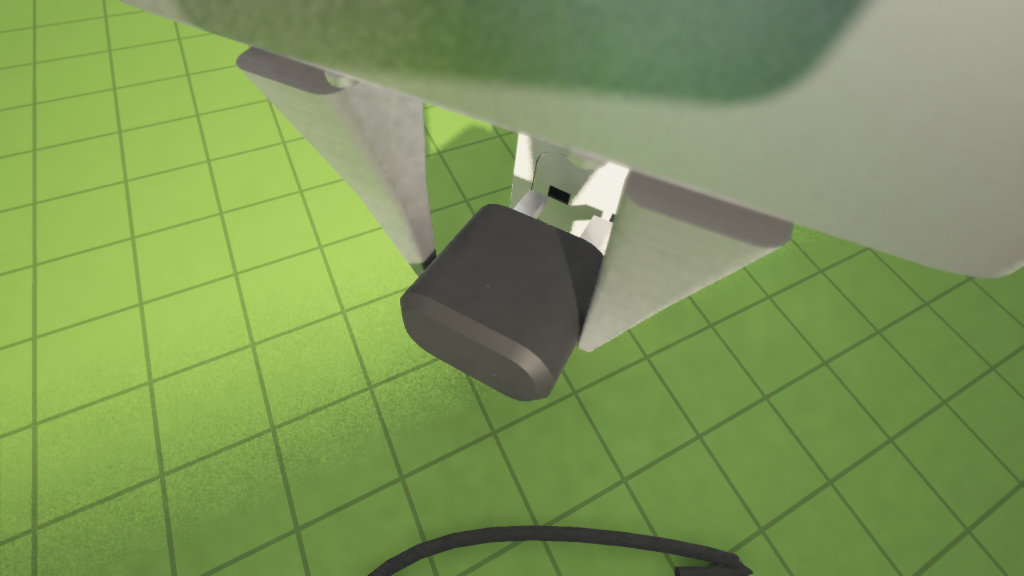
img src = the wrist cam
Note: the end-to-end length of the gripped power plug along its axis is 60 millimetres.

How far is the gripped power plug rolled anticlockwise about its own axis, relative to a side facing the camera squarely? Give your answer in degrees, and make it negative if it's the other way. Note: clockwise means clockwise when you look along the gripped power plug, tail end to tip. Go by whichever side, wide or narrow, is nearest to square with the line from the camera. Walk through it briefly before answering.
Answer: Across its tip, its midline runs from (529, 193) to (612, 226)
Square to the camera, that would run from (532, 183) to (607, 235)
So it's rolled about 17° anticlockwise
So: +17
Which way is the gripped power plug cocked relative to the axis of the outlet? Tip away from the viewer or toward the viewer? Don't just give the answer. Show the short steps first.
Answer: If it were straight, the gripped power plug would be seen about 49° from end-on
It's seen about 44° from end-on
Its tail end leans 49 - 44 = 5° toward the viewer, so its tip points away from the viewer
So: away
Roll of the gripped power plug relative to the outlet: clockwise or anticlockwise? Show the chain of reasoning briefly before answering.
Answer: Across its tip, its midline runs from (529, 193) to (612, 226)
Matched to the outlet, that would run from (530, 190) to (611, 229)
So it's rolled about 5° anticlockwise
So: anticlockwise
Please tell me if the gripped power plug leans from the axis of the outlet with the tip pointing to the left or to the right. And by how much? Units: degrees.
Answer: right, 3°
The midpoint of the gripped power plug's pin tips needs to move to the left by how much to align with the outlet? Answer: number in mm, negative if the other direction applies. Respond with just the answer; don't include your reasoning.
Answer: -5.3
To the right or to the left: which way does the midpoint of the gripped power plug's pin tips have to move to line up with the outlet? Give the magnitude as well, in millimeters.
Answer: right, 5.3 mm
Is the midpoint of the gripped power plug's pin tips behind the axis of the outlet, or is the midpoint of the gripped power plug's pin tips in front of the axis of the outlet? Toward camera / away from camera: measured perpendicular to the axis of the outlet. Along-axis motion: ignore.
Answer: in front
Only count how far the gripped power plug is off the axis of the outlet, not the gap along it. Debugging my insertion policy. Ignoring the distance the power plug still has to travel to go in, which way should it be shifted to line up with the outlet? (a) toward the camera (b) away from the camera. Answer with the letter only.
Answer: b
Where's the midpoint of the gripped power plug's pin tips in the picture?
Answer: (569, 209)
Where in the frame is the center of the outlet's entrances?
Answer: (589, 208)
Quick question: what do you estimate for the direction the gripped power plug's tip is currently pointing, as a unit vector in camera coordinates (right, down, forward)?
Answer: [0.48, -0.68, 0.55]
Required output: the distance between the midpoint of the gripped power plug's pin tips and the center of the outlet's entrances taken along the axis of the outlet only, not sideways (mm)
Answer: 6.2 mm
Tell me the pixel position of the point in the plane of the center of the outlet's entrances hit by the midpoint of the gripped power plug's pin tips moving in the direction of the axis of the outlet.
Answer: (577, 196)
